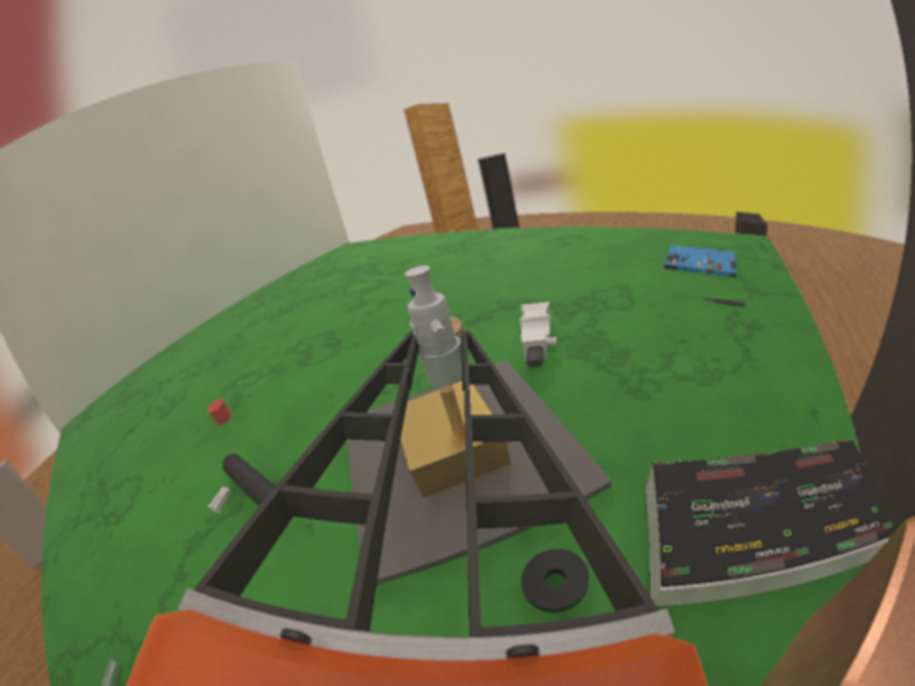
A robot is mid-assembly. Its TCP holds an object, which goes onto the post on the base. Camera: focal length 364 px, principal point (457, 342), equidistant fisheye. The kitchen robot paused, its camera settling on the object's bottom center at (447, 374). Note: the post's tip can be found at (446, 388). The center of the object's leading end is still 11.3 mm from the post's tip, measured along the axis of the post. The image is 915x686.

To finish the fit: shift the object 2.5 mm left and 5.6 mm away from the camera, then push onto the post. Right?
Yes. It's already straight, so go ahead.
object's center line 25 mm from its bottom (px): (433, 326)
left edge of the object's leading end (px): (428, 380)
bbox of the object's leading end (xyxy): [427, 362, 467, 387]
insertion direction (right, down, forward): [0.22, 0.85, 0.49]
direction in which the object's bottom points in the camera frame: [0.22, 0.85, 0.49]
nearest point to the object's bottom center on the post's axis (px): (440, 369)
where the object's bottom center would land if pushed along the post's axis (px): (453, 393)
